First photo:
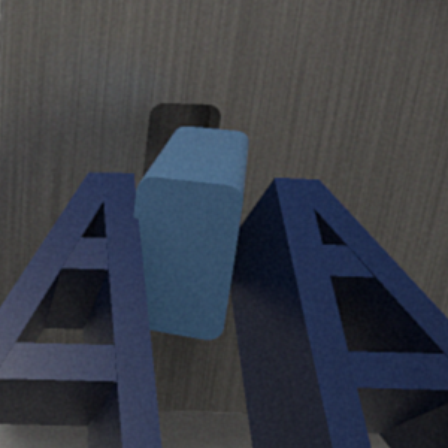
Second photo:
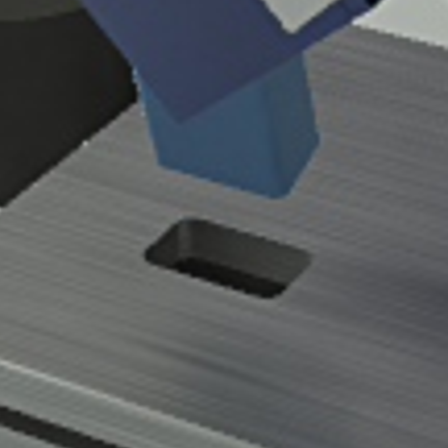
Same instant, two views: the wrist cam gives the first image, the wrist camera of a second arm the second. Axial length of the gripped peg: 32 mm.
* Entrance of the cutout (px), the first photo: (180, 158)
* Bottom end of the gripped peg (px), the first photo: (204, 186)
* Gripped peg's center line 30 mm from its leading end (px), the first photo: (182, 253)
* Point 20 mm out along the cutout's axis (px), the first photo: (220, 192)
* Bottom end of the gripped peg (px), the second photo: (237, 149)
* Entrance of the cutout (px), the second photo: (228, 256)
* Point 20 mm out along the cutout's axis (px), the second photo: (232, 93)
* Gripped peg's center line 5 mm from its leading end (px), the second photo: (230, 117)
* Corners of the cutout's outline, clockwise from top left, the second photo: (134, 259), (185, 213), (321, 254), (274, 302)
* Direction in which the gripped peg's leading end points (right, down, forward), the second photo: [0.12, 0.73, 0.67]
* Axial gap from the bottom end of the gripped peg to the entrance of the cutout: 13.6 mm
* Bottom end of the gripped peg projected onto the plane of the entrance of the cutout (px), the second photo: (234, 259)
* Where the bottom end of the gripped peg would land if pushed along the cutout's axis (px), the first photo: (178, 164)

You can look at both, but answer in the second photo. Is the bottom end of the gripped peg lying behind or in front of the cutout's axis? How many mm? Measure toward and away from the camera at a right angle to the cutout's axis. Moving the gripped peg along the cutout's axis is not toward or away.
In front, 0.6 mm

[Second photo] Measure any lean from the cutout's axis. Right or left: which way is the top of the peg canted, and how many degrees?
Left, 9 degrees

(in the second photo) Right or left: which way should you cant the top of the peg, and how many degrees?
Right, 9 degrees

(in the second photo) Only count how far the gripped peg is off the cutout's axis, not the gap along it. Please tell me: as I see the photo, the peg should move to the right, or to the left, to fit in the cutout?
To the left

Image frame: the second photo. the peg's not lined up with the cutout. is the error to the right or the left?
to the right

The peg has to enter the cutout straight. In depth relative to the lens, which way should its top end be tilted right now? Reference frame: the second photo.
Away from the lens

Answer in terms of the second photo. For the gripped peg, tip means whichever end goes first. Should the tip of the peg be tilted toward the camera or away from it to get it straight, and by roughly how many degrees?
Toward the camera, 18°

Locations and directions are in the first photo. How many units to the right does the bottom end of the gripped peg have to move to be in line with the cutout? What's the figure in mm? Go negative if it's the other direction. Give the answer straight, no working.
0.2
